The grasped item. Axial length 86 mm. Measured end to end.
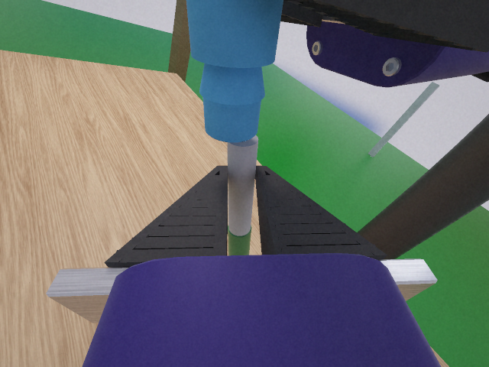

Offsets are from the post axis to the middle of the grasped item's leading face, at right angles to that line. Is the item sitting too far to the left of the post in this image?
Yes
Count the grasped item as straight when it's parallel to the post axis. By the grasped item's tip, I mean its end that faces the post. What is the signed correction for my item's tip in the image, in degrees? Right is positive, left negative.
2°
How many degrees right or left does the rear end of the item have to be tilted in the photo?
2° left.
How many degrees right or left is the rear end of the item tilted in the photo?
2° right.
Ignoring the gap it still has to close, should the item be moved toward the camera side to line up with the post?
No
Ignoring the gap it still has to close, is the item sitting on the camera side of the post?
Yes
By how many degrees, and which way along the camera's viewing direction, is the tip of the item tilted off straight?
2° away from the camera
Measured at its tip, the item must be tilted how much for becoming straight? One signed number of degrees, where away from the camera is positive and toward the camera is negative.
-2°
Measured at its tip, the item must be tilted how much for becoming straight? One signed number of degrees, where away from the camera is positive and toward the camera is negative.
-2°
